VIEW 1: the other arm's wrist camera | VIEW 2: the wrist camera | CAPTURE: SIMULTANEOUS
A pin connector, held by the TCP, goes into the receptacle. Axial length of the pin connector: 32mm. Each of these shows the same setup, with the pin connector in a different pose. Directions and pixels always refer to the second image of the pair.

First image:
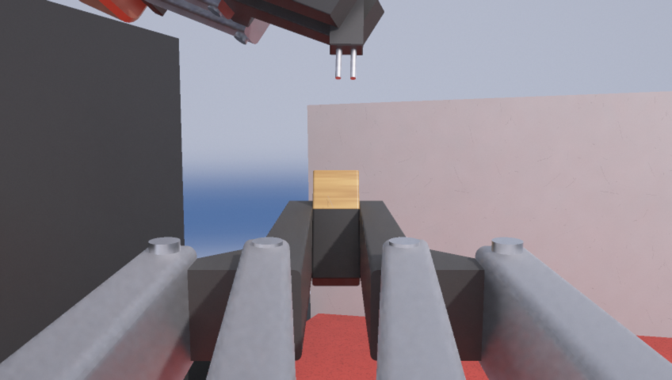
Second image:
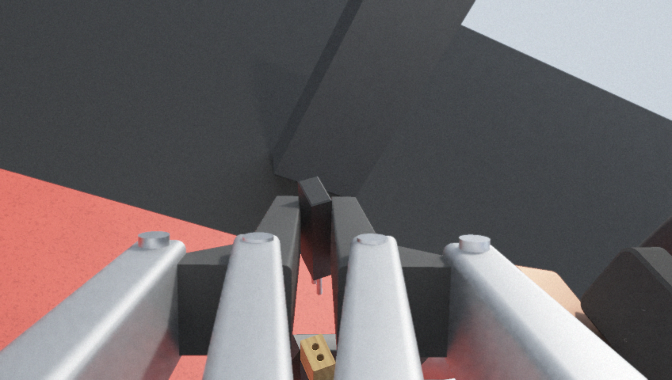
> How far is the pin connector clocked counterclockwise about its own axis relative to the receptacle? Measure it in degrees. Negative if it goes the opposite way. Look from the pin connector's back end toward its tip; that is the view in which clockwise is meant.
-1

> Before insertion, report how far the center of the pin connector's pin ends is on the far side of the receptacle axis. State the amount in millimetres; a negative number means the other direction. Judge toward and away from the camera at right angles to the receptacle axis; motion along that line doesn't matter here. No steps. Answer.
+2.2

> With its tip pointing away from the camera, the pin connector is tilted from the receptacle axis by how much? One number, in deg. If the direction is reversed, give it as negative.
-1

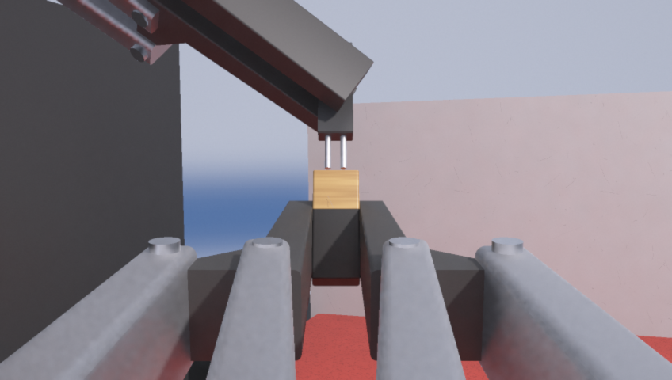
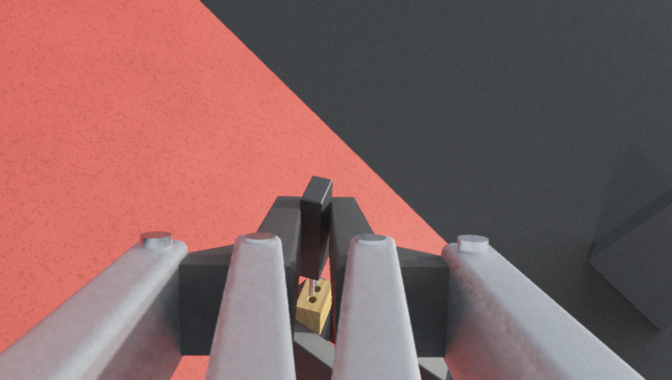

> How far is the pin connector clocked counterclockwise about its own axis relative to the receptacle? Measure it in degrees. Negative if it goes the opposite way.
0

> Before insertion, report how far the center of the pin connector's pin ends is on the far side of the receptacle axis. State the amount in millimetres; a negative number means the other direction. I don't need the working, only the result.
0.0

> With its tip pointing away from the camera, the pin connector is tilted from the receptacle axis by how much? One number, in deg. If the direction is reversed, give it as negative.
0

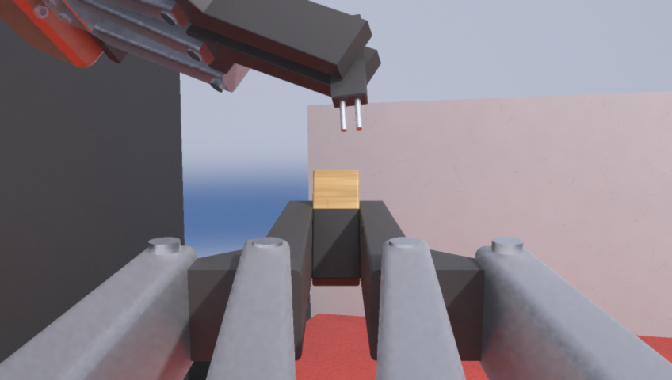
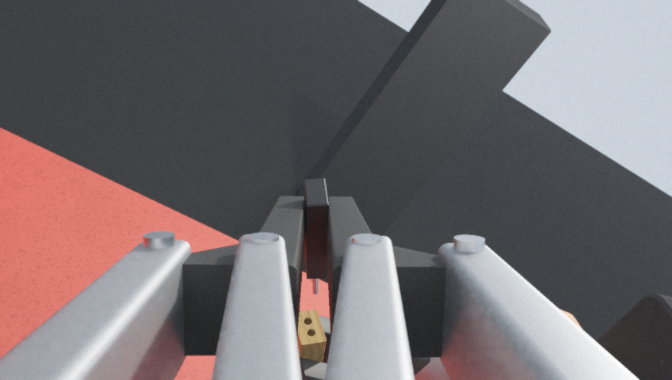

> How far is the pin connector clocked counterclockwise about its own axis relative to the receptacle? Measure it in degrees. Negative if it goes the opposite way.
-9

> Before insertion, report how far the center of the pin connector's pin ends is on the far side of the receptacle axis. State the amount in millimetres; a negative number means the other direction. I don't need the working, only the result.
+3.7

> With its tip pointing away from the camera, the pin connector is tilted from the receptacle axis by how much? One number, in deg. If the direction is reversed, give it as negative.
+4

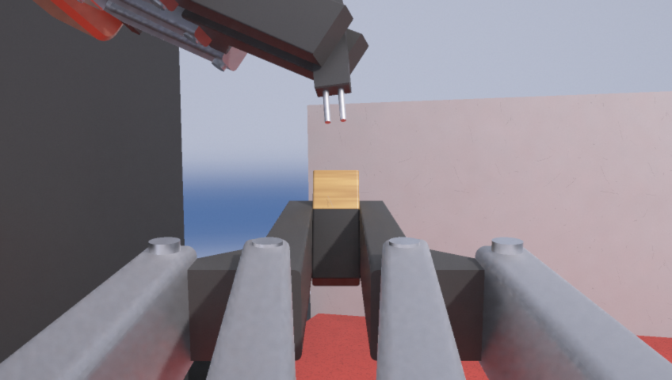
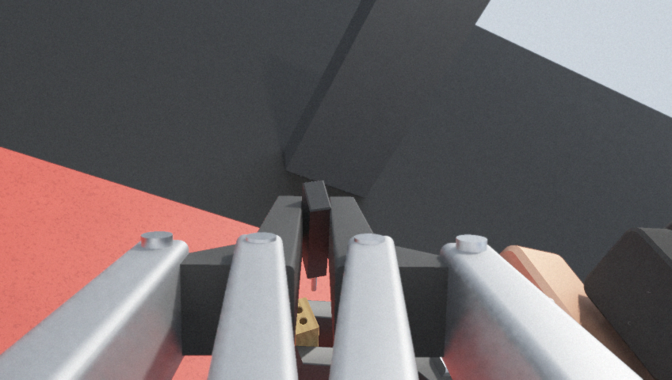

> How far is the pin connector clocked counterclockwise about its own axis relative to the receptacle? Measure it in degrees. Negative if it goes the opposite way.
-8

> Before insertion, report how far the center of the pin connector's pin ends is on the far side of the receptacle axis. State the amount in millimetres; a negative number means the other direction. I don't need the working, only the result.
+0.9

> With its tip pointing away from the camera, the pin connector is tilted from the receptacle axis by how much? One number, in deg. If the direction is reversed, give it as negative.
+3

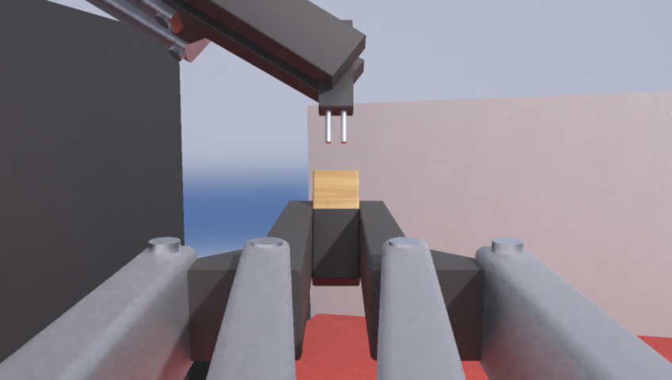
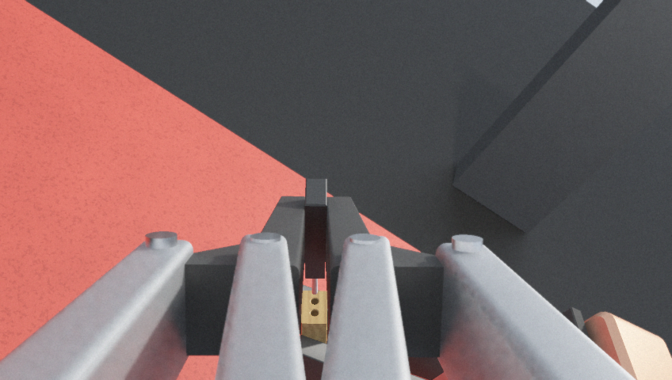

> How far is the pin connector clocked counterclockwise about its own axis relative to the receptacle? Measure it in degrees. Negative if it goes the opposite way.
0

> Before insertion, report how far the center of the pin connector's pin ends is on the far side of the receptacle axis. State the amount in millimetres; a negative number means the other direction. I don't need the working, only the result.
0.0

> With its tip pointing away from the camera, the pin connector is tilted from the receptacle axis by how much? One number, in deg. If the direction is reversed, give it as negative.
0
